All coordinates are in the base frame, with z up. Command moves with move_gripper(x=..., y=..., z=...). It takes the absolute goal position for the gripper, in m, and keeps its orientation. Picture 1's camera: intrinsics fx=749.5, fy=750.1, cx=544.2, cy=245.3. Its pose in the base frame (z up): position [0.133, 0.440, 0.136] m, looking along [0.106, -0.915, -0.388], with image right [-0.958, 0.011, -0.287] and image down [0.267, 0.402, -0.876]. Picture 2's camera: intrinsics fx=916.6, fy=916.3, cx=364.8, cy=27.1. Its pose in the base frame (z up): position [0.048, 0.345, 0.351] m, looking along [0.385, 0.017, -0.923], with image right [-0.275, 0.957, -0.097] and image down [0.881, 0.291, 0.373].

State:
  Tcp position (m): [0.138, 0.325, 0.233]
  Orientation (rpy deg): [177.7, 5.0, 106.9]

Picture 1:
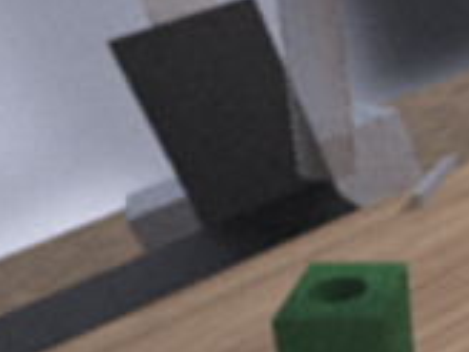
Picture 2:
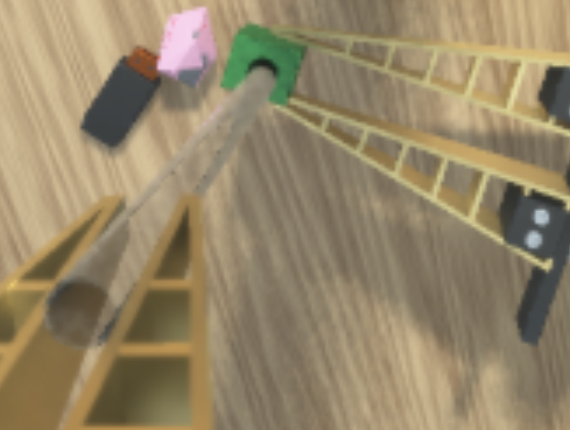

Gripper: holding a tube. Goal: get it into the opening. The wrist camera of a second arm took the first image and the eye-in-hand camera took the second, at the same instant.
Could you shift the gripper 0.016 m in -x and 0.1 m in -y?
move_gripper(x=0.122, y=0.225, z=0.233)
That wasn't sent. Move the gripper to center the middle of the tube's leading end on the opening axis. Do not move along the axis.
move_gripper(x=0.139, y=0.323, z=0.233)
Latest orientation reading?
[177.7, 5.0, 106.9]
